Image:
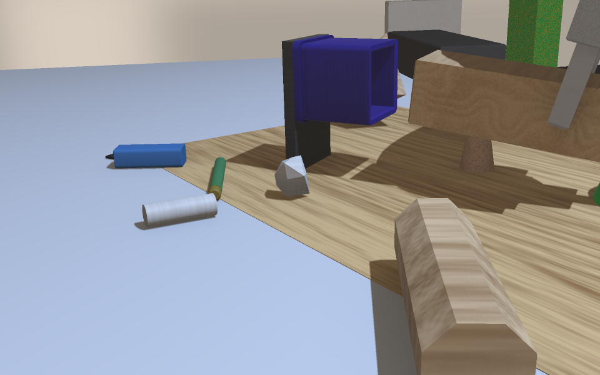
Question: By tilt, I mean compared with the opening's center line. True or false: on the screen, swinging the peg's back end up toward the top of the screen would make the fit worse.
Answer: False
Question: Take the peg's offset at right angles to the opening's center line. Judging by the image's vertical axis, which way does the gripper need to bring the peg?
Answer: Up
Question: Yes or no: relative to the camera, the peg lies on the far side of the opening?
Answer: No
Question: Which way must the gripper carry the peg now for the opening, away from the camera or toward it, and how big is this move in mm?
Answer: Away from the camera, 10.2 mm.
